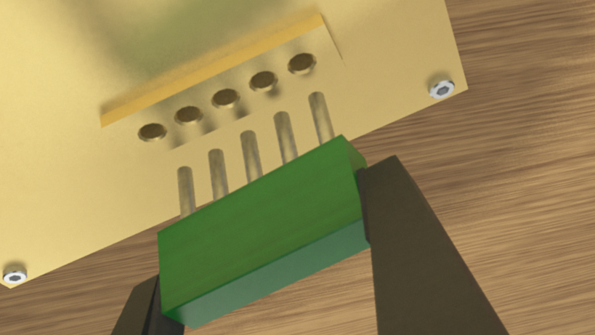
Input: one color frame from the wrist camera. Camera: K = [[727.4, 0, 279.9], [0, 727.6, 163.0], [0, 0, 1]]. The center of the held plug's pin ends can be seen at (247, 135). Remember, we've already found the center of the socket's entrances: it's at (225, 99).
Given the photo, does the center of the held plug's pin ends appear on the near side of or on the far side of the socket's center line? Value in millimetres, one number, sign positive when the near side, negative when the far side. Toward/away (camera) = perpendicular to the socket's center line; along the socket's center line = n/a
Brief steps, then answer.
Leading end at (247, 135), socket at (225, 99)
Gap along the axis ≈ 2.8 mm
Pushed straight in, it lands at (244, 125)
Its miss has a component of 30.1 px to the far side
Scale that way ≈ 3.31 px/mm
Offset = 30.1 / 3.31 = 9.1 mm
Answer: -9.1

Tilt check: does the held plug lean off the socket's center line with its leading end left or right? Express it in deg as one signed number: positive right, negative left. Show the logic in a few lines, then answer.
Leading end at (247, 135)
30 mm back along its center line: (269, 263)
If it were straight, that would be at (283, 265)
The difference has a component of 12.8 px left
At about 5.76 px/mm, that's 12.8 / 5.76 = 2.2 mm
Its tail end leans asin(2.2 / 30) = 4° that way, so its leading end points right
Answer: 4

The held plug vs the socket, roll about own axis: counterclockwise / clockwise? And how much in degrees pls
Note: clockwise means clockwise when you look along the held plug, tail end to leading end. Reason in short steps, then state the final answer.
Across its leading end, its midline runs from (178, 174) to (322, 93)
Matched to the socket, that would run from (170, 166) to (329, 103)
So it's rolled about 11° counterclockwise
Answer: 11 deg counterclockwise

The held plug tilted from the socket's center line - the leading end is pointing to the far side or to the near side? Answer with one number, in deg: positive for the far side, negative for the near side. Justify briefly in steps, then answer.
Leading end at (247, 135)
30 mm back along its center line: (269, 263)
If it were straight, that would be at (283, 265)
The difference has a component of 4.6 px to the near side
At about 2.71 px/mm, that's 4.6 / 2.71 = 1.7 mm
Its tail end leans asin(1.7 / 30) = 3° that way, so its leading end points to the far side
Answer: 3

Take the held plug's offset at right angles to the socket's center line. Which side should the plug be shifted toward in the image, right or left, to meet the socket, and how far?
Left, 2.3 mm

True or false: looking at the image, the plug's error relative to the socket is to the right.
True
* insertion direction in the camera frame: [-0.23, -0.78, 0.58]
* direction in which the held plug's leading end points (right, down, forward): [-0.16, -0.76, 0.63]
